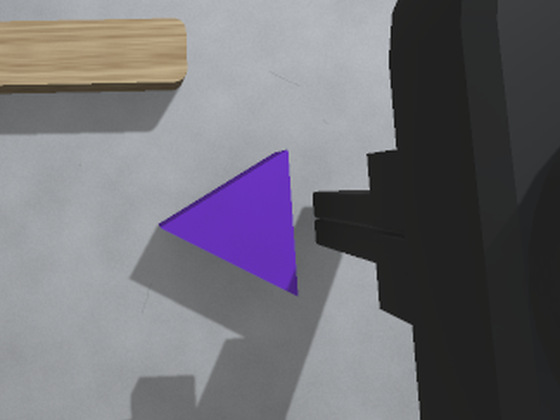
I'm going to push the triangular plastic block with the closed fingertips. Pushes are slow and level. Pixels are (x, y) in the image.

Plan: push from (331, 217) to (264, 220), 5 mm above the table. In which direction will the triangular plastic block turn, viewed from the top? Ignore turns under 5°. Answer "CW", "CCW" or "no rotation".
no rotation

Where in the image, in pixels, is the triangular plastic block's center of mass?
(243, 222)

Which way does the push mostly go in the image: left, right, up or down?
left
